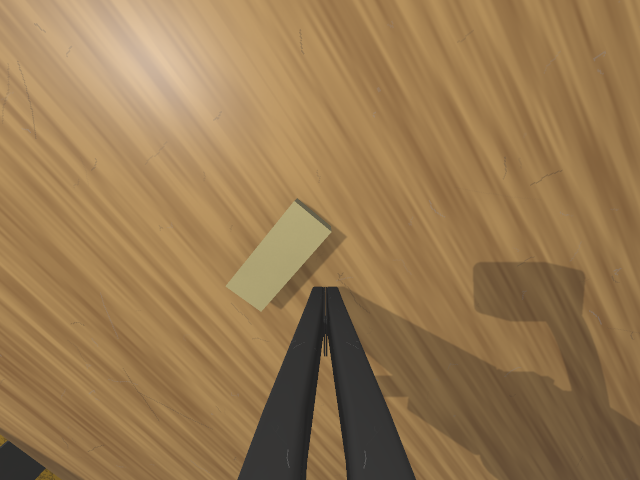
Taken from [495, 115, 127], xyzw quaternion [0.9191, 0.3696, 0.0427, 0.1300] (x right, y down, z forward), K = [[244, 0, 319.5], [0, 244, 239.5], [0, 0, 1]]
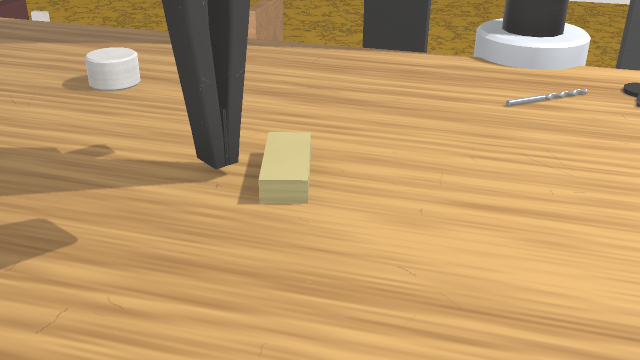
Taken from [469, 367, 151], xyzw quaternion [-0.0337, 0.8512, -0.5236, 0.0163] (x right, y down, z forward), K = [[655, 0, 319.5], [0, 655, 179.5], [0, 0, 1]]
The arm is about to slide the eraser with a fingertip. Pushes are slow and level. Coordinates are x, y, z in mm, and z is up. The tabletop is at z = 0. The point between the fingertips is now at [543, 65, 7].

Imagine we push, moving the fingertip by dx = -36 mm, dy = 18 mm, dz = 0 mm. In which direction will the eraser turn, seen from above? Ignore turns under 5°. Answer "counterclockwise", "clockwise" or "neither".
counterclockwise

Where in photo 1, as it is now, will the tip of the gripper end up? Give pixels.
[299, 235]

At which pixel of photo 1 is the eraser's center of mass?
[278, 255]

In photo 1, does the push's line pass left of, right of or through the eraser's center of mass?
Right of it
